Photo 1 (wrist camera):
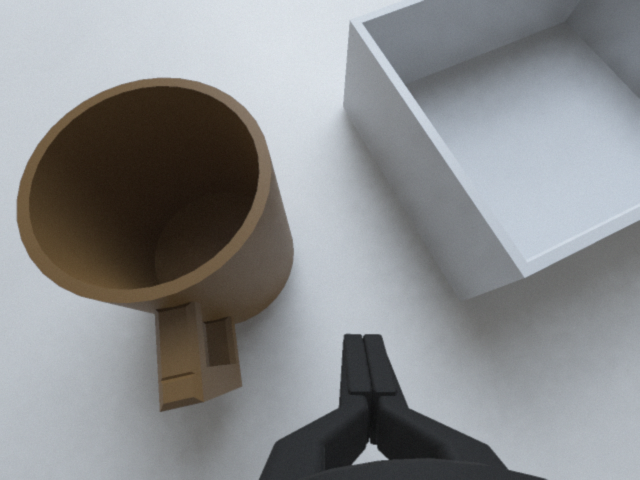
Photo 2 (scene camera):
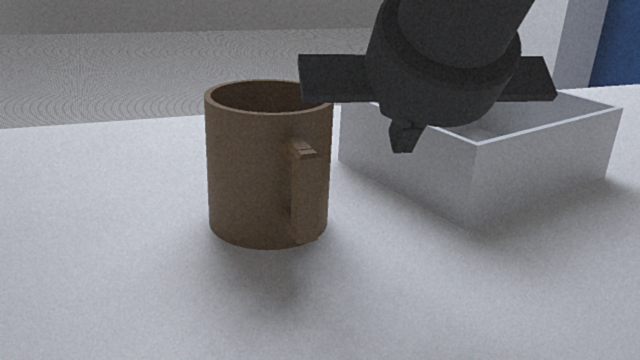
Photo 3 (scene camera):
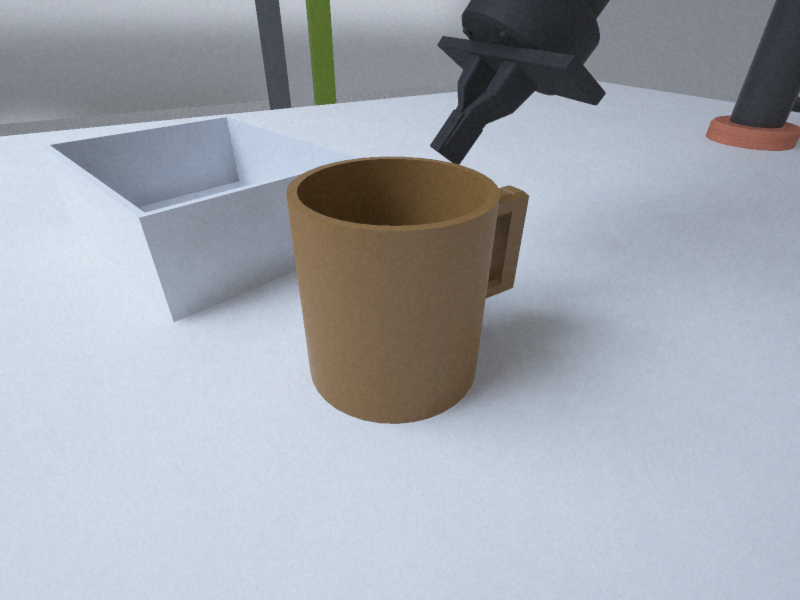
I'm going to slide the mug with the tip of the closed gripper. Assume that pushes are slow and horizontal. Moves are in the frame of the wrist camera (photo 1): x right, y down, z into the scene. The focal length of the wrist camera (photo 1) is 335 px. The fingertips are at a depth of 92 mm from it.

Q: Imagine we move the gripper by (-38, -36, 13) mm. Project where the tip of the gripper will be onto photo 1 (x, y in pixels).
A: (235, 227)

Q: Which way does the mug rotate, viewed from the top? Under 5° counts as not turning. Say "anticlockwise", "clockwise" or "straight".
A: anticlockwise

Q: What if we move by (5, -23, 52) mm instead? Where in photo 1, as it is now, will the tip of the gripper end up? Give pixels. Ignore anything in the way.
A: (358, 261)

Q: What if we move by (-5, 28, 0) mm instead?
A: (342, 459)
